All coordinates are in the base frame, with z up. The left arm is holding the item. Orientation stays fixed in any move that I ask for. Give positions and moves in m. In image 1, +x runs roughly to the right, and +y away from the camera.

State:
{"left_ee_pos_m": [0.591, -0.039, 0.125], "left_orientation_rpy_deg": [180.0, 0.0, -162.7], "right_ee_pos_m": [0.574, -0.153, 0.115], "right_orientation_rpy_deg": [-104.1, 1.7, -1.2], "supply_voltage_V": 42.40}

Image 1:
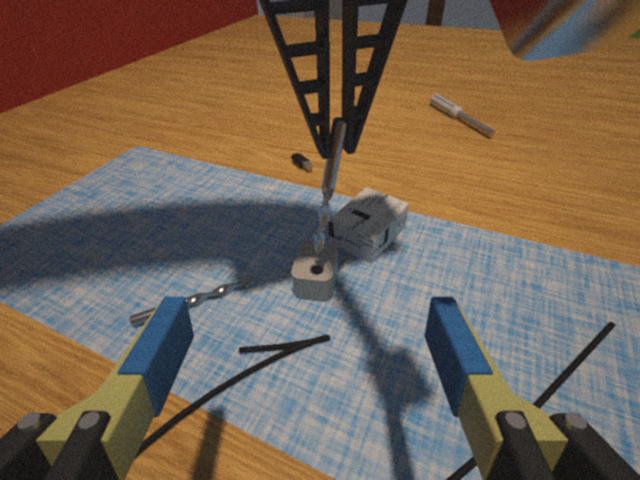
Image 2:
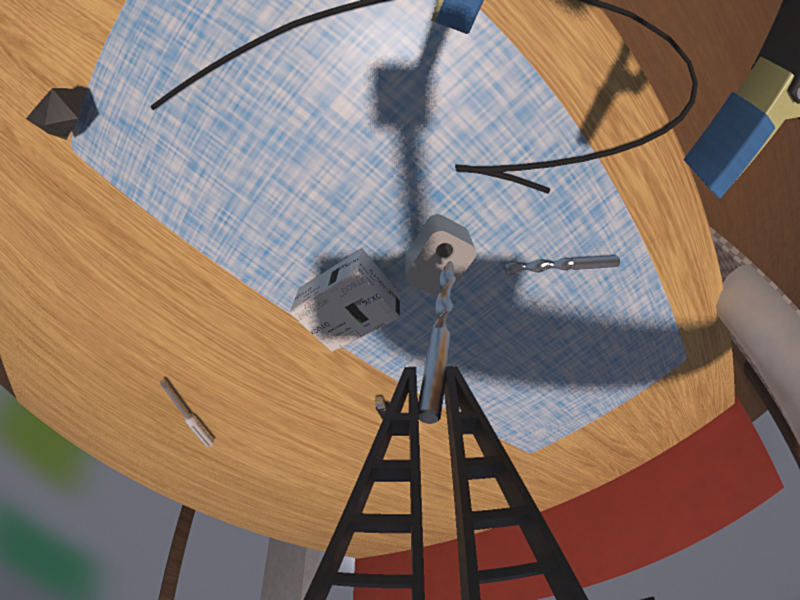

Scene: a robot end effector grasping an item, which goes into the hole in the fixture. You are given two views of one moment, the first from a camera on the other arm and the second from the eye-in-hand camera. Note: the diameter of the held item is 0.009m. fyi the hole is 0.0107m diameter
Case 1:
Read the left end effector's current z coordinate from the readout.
0.125
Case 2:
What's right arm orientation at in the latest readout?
[-104.1, 1.7, -1.2]
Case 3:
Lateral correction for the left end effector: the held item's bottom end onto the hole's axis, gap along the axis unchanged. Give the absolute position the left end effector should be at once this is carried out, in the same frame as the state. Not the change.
[0.590, -0.036, 0.125]
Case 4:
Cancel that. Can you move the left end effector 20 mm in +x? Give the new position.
[0.611, -0.039, 0.125]
